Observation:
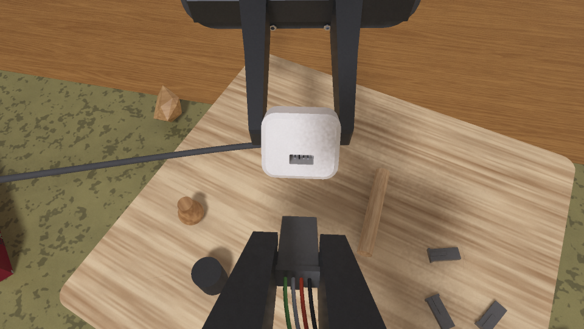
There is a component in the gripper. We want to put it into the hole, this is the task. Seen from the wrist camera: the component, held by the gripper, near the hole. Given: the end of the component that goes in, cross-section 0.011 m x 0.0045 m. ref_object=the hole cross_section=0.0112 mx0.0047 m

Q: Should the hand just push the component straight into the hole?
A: Yes. It's lined up and straight, so push it straight in.

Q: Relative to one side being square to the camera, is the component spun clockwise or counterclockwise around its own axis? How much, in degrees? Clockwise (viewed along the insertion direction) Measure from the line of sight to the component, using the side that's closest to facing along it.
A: 0°
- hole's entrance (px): [301, 159]
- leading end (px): [299, 222]
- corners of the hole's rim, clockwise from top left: [289, 154], [313, 155], [313, 164], [289, 164]
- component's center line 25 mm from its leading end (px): [297, 272]
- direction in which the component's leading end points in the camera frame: [0.04, -0.37, 0.93]
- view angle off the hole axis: 21°
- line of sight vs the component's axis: 31°
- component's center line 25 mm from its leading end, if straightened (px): [297, 272]
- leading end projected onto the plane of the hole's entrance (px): [301, 159]
